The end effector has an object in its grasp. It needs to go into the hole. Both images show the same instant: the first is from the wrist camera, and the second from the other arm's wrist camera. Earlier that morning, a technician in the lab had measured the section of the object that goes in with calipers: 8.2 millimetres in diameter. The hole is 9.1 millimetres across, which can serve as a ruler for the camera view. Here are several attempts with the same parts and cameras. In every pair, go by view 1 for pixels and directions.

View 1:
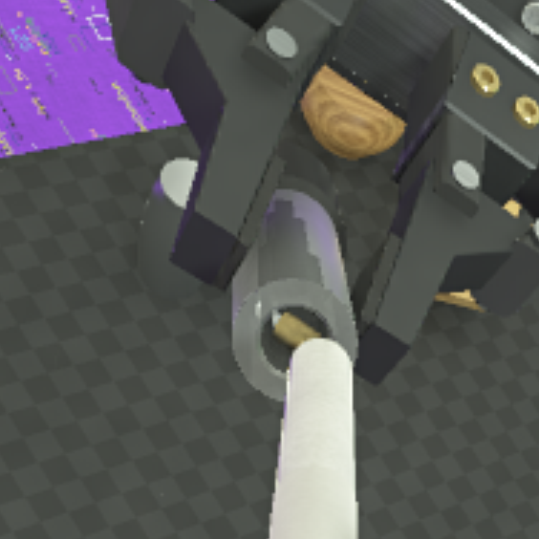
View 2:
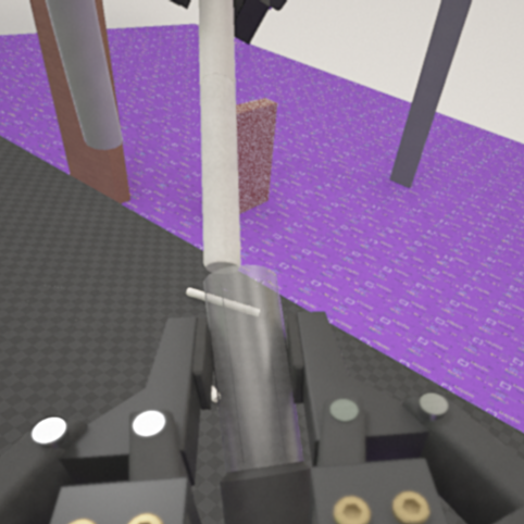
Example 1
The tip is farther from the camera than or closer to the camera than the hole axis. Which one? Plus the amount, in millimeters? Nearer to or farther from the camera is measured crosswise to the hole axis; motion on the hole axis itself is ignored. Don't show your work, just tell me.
2 mm farther
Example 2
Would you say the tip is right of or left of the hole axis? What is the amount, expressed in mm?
3 mm right
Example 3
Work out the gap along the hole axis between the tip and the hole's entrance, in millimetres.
4

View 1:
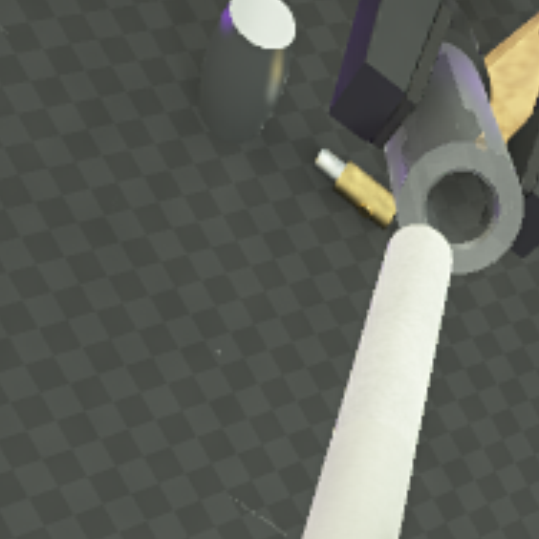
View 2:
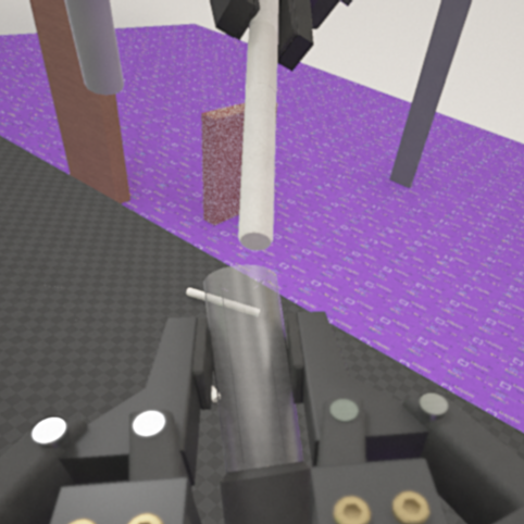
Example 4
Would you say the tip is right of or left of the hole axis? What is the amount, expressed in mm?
6 mm left
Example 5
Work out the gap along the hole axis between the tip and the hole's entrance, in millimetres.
11

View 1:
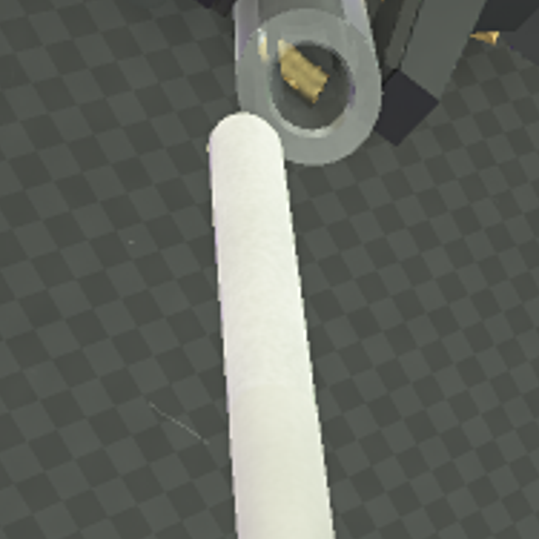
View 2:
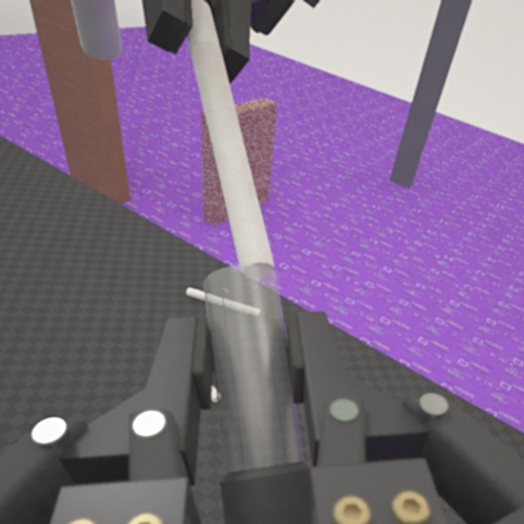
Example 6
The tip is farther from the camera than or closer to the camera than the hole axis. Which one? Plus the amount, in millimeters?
4 mm farther
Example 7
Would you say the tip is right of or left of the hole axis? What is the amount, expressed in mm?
8 mm left
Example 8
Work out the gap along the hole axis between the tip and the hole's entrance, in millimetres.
5
